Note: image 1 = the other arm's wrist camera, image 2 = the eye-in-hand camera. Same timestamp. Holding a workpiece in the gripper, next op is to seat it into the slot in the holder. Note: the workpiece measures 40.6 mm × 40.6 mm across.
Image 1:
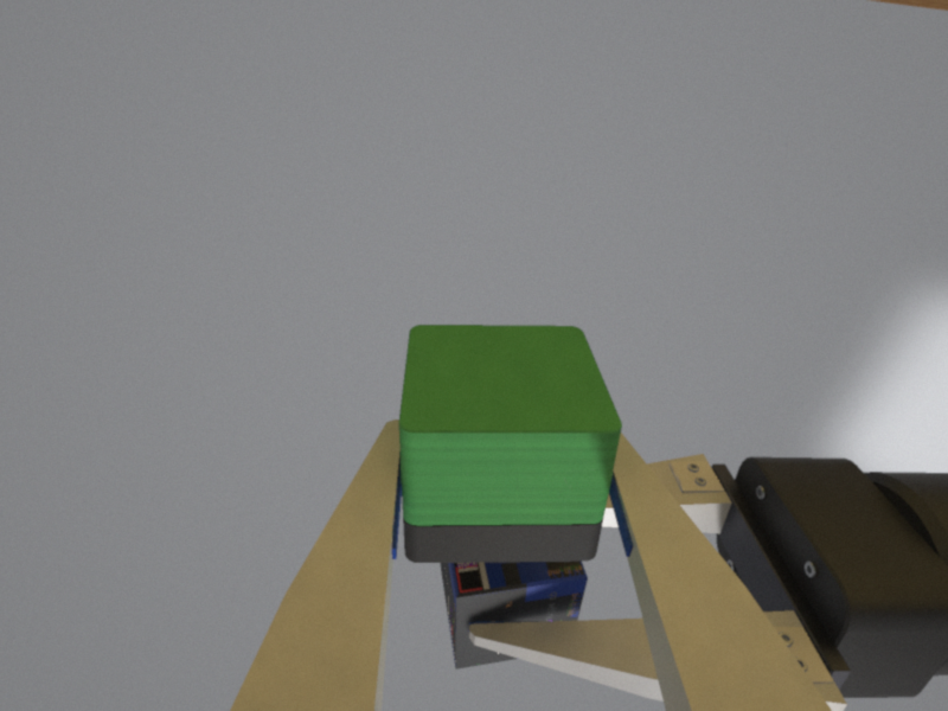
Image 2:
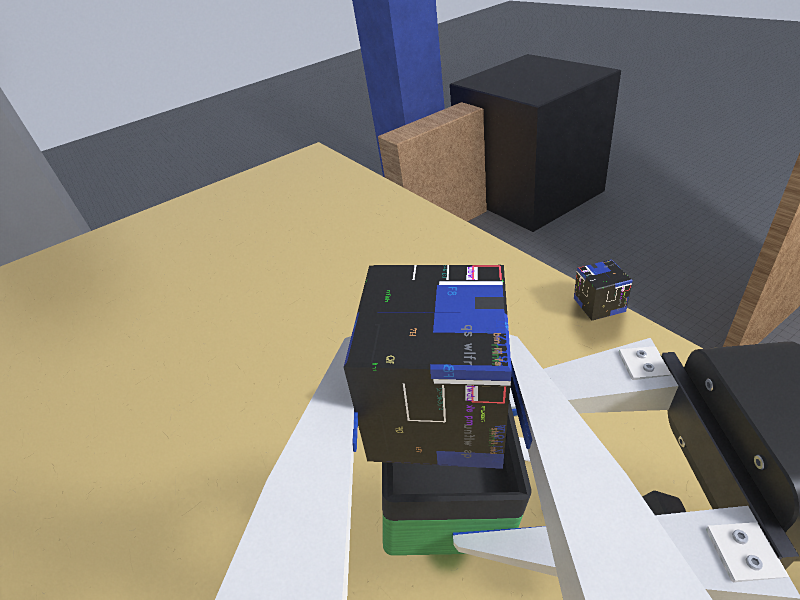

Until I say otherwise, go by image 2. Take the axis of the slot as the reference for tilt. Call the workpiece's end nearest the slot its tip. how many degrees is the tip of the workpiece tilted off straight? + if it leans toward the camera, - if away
-2°
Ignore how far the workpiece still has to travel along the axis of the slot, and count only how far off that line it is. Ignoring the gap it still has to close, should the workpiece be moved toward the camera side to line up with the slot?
No
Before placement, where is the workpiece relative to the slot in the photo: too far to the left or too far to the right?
It's too far to the left.
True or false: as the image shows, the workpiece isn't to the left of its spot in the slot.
False
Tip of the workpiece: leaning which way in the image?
Right
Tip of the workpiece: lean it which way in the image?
Left
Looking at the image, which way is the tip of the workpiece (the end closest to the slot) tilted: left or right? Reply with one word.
right
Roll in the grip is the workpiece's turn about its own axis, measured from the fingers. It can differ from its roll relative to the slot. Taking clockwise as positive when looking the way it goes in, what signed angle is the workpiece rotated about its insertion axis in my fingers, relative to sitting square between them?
8°
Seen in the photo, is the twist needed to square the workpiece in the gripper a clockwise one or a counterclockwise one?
It's a counterclockwise twist.
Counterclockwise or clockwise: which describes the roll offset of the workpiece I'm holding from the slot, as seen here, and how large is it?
Clockwise, 8°.
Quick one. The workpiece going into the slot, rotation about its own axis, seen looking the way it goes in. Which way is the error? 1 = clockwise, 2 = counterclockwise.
1
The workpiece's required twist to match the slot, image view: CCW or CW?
CCW
